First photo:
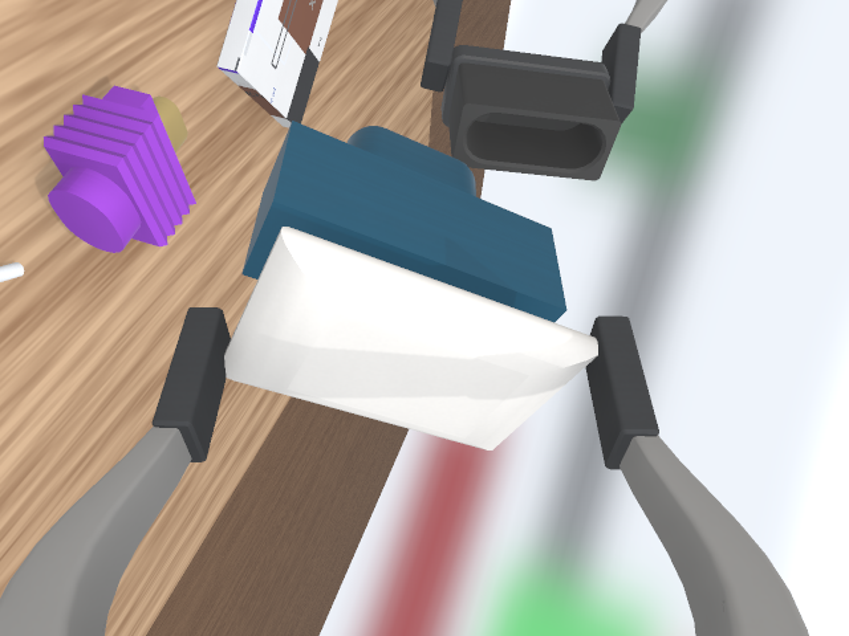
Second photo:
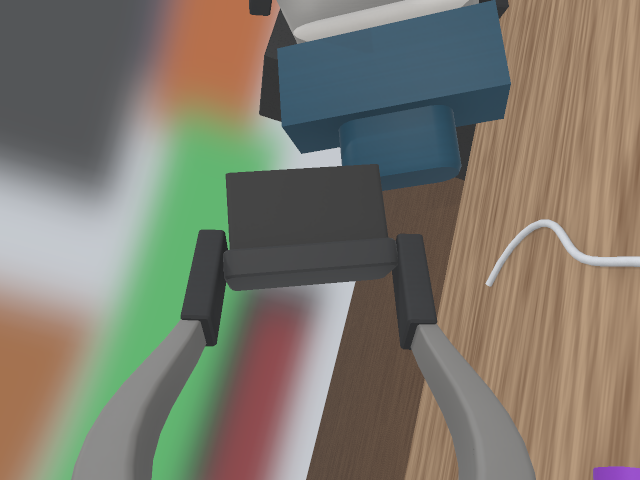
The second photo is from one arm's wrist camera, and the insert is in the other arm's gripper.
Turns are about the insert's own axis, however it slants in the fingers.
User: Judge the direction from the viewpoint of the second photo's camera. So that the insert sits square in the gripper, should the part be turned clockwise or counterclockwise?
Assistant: Clockwise
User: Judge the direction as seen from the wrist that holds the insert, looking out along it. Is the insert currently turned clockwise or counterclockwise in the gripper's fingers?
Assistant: Clockwise
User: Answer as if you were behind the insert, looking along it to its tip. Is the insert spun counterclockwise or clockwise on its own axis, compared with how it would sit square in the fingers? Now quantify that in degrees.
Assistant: Clockwise, 25 deg
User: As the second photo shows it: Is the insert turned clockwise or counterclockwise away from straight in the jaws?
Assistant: Counterclockwise
